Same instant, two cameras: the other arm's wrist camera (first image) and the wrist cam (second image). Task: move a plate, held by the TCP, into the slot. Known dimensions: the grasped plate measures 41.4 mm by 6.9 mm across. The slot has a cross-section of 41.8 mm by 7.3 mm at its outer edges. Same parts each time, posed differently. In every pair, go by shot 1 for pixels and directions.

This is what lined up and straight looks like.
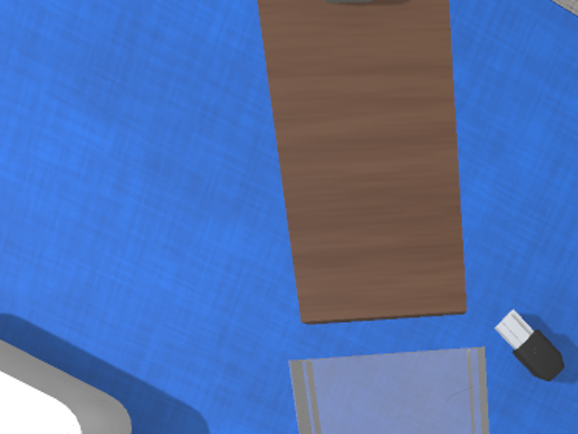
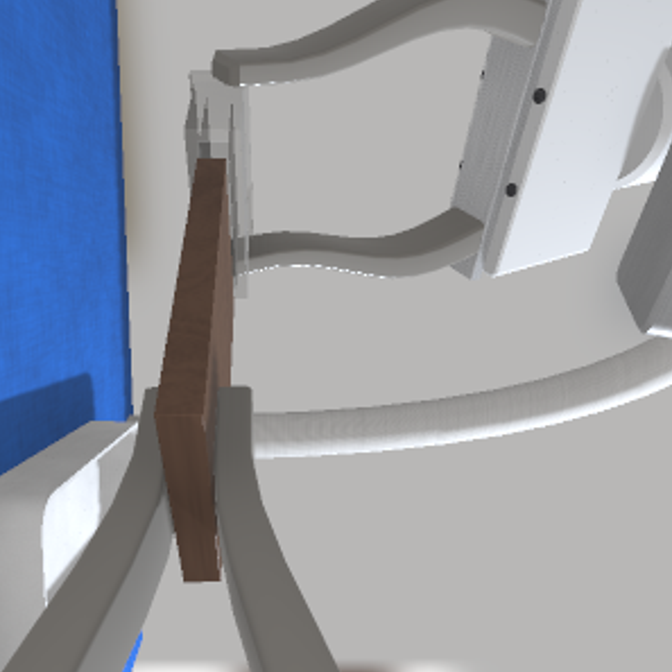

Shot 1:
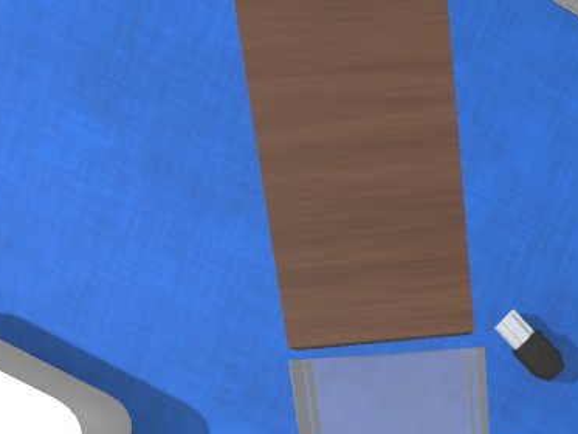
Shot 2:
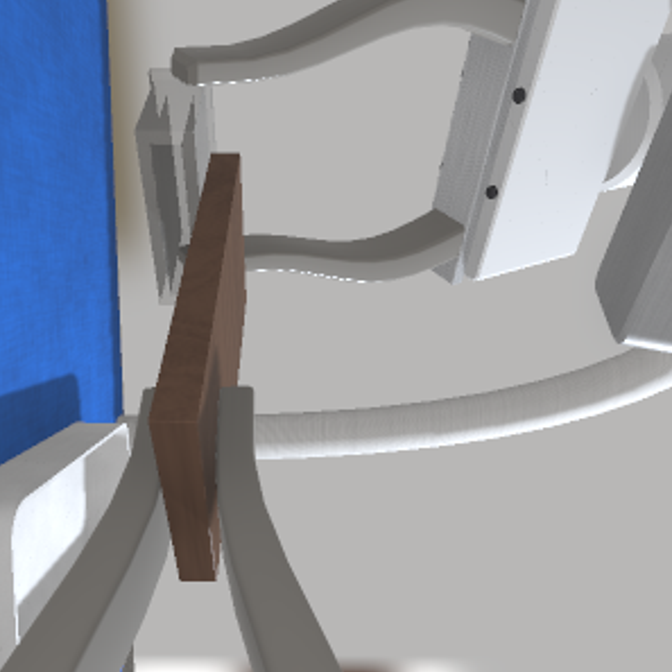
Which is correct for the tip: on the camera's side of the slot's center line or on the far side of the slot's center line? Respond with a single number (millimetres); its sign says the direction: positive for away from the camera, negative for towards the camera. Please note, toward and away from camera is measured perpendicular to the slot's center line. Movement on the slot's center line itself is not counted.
-14
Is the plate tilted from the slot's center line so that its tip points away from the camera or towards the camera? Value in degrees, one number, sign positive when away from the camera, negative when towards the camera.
-2
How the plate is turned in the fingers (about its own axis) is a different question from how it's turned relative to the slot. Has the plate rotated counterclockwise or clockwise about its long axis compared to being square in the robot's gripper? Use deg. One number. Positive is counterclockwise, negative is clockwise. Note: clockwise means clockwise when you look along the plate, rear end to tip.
0
